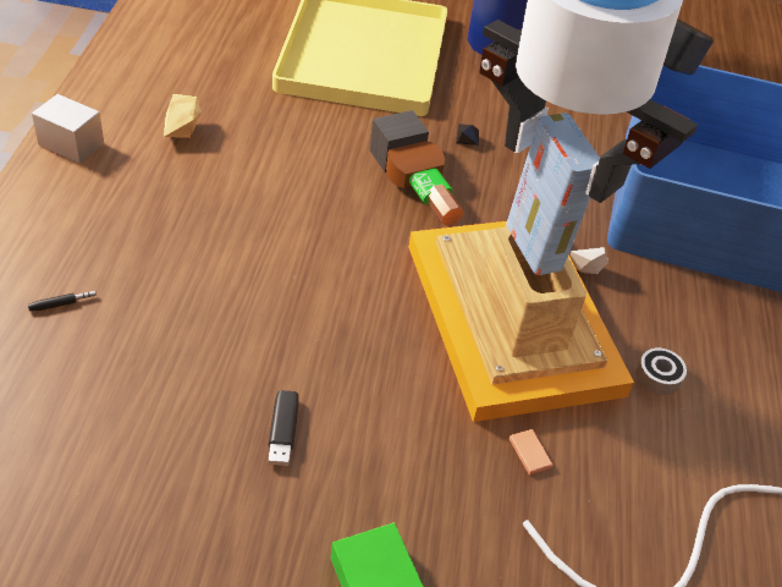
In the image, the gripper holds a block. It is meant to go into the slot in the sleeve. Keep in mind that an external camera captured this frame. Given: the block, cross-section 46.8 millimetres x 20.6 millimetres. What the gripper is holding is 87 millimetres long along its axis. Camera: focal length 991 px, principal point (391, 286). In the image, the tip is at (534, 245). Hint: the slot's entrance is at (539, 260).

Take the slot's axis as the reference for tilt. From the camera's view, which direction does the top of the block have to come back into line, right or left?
Left
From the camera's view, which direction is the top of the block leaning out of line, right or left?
Right
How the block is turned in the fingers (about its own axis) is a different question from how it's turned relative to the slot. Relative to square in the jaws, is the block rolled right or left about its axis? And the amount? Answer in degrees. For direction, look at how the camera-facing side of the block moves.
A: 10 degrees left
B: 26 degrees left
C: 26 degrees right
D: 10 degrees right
B
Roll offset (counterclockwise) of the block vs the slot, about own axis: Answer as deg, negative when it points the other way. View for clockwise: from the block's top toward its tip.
6
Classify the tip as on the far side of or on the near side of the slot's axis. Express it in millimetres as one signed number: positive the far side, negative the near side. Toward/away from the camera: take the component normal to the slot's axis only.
5
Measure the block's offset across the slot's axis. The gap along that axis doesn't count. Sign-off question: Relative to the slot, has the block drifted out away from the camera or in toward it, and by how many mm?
Out away from the camera, 5 mm
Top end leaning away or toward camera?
toward
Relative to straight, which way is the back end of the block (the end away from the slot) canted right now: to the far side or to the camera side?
Camera side
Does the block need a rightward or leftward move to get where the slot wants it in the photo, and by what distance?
Rightward, 6 mm
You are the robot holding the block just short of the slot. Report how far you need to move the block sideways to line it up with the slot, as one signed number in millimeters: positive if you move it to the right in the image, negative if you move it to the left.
+6 mm
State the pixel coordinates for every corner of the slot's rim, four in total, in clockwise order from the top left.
(505, 233), (545, 229), (575, 289), (533, 294)
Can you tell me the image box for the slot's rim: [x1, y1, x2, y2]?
[505, 229, 575, 294]
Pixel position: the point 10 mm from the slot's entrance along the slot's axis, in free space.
(542, 249)
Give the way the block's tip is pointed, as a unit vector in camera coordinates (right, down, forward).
[-0.13, 0.64, 0.76]
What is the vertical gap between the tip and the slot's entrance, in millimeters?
6
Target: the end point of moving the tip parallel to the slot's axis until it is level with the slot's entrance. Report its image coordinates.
(532, 252)
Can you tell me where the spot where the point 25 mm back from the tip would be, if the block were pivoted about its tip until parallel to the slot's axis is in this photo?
(542, 216)
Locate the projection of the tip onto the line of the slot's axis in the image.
(541, 253)
